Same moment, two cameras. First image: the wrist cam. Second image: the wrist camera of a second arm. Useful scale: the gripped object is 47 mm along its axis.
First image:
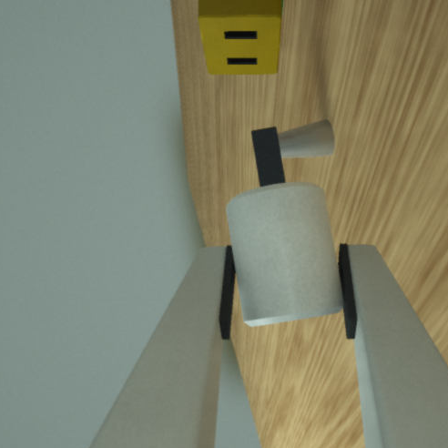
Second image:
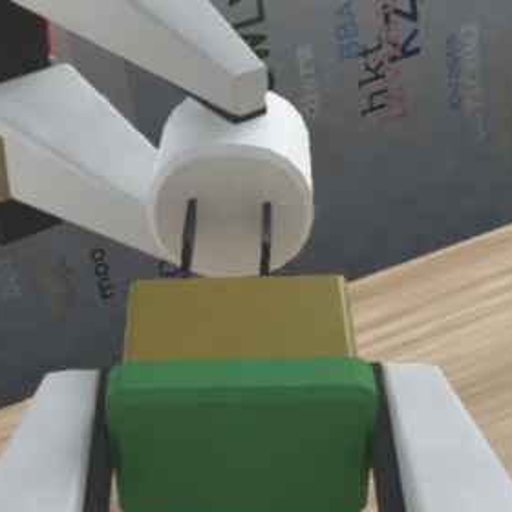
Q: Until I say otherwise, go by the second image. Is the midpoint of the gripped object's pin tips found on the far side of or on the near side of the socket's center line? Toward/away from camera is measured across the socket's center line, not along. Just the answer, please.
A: far side

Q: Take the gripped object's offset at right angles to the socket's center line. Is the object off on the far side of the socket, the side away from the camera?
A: Yes

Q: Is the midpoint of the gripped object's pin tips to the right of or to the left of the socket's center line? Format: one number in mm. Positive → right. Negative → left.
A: -1.8

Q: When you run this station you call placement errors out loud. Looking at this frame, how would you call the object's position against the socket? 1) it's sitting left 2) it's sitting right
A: 1

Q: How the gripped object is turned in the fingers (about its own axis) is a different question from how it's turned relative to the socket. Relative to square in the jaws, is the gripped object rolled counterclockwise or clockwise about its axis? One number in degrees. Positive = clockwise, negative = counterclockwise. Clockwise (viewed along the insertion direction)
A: 0

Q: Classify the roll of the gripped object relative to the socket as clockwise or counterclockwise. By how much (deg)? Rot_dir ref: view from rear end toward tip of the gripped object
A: counterclockwise, 3°

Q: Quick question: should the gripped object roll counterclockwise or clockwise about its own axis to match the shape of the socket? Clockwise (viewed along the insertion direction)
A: clockwise

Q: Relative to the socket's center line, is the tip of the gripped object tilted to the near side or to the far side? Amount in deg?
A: near side, 9°

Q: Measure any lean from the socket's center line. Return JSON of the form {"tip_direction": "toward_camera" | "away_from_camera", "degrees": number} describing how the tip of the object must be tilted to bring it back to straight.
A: {"tip_direction": "away_from_camera", "degrees": 9}

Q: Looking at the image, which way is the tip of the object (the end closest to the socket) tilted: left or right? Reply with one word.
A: left

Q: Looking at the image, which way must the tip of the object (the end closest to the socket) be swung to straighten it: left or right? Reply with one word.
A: right
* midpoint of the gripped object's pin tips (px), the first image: x=264, y=137
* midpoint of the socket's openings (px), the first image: x=241, y=48
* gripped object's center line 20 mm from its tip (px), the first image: x=277, y=213
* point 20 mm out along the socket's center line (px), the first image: x=241, y=119
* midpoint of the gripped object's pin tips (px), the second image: x=225, y=258
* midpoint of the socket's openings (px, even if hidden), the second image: x=238, y=335
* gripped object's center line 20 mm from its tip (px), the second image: x=230, y=205
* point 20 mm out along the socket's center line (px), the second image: x=237, y=249
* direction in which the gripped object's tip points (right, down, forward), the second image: [-0.08, 0.56, -0.82]
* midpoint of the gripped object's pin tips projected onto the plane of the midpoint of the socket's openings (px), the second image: x=226, y=367
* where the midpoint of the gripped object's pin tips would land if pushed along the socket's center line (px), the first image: x=263, y=44
